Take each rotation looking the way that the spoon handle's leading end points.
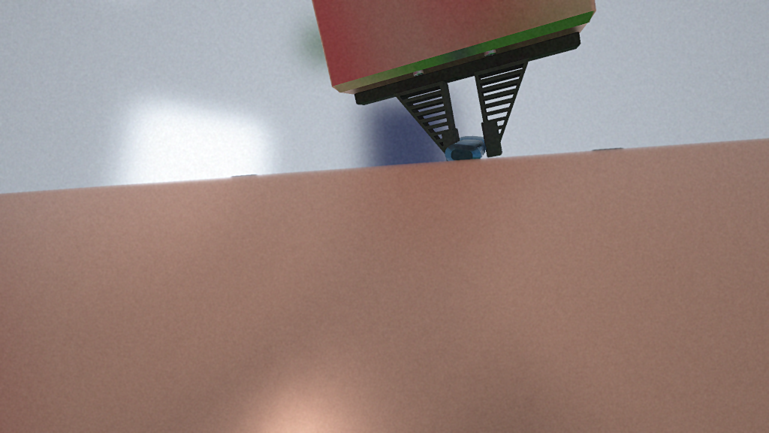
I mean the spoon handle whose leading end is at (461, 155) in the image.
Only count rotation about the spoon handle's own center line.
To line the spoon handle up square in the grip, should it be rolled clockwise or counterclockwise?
clockwise
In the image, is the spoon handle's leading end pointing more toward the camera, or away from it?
toward
